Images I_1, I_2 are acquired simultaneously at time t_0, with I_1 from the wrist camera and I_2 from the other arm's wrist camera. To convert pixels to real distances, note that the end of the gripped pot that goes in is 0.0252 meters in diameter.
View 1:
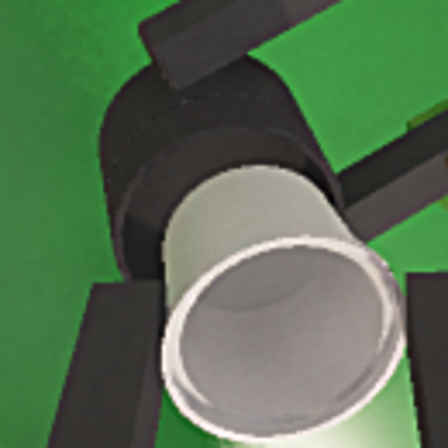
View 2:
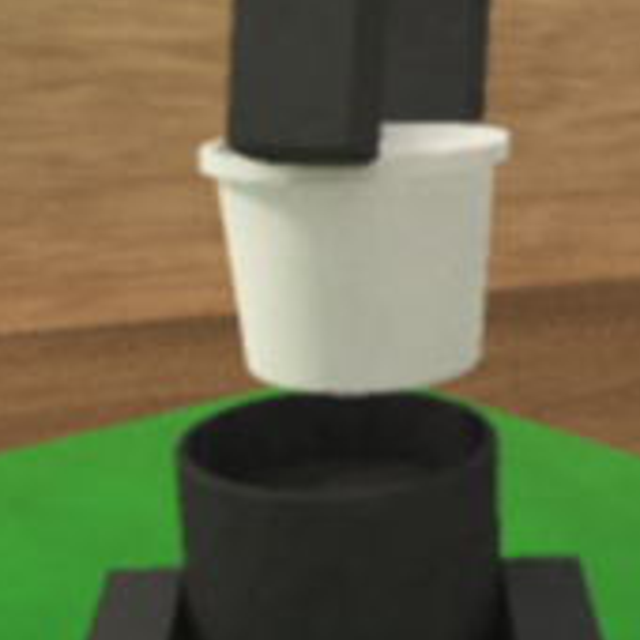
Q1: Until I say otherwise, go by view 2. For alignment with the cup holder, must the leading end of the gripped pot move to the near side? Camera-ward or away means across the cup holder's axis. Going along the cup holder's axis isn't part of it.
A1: no

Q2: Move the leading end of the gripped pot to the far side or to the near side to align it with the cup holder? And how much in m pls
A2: 0.0026 m to the far side

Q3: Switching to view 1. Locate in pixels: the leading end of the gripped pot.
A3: [249, 241]

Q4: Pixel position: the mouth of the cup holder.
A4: [231, 230]

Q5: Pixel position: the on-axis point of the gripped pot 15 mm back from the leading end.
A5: [272, 303]

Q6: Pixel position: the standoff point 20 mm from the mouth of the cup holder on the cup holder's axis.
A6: [257, 309]

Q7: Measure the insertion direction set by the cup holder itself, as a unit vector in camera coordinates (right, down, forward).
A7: [-0.21, -0.41, 0.88]

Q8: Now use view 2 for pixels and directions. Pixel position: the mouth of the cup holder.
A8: [335, 434]

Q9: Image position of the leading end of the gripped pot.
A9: [363, 356]

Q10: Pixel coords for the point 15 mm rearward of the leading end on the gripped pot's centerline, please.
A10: [357, 221]

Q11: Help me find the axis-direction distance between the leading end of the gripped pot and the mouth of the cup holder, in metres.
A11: 0.0098

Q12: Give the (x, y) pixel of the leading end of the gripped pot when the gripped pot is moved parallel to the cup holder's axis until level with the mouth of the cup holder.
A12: [367, 441]

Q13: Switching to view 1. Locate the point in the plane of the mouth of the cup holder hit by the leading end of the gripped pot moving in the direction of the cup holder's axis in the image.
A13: [237, 206]
